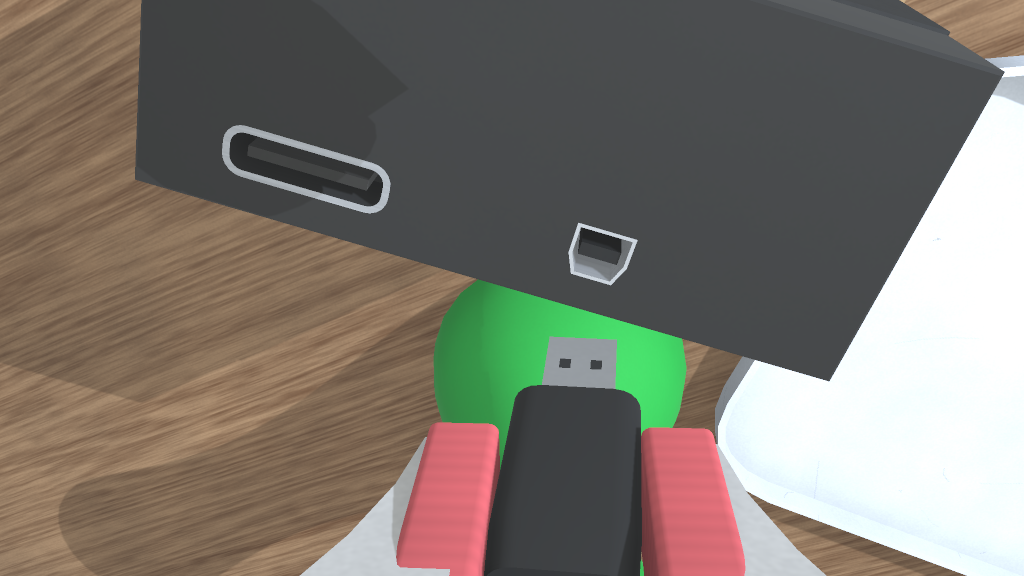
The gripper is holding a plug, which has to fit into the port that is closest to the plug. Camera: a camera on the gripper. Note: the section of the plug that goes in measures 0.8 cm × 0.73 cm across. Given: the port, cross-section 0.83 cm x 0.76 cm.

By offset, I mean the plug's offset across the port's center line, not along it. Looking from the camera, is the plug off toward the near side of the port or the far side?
Near side
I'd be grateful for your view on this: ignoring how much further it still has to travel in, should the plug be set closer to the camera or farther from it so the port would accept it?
farther
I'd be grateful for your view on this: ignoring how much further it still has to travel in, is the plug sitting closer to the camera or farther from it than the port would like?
closer
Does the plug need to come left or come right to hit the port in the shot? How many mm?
Right, 1.2 mm
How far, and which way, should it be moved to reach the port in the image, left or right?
1.2 mm right
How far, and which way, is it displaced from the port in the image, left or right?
1.2 mm left
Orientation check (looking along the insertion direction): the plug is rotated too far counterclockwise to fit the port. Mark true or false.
True
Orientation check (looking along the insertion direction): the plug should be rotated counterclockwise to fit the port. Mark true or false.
False
